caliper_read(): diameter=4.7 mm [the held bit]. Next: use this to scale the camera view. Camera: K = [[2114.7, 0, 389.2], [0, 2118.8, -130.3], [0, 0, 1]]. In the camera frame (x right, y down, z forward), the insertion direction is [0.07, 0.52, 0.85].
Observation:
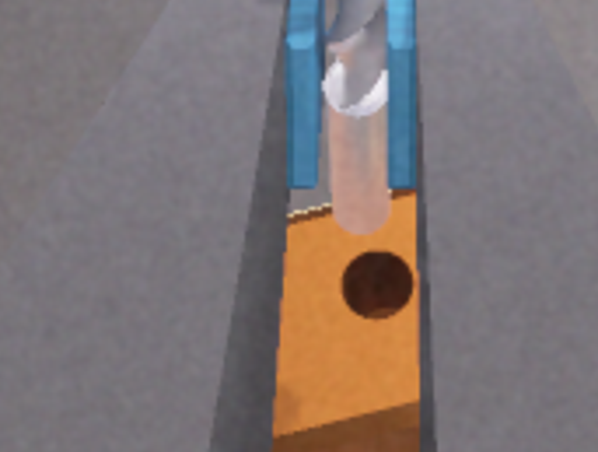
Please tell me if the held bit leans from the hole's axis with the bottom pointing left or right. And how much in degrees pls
Left, 3 deg

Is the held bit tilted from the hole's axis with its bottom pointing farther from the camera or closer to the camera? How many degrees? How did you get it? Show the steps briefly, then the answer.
If it were straight, the held bit would be seen about 23° from end-on
It's seen about 19° from end-on
Its back end leans 23 - 19 = 4° closer to the camera, so its bottom points farther from the camera
=> Farther, 4 deg
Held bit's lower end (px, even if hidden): [361, 208]
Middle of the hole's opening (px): [377, 284]
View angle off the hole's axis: 21 deg
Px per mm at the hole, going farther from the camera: 10.9
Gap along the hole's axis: 16.6 mm
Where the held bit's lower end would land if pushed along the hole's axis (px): [376, 282]
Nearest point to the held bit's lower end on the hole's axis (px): [361, 210]
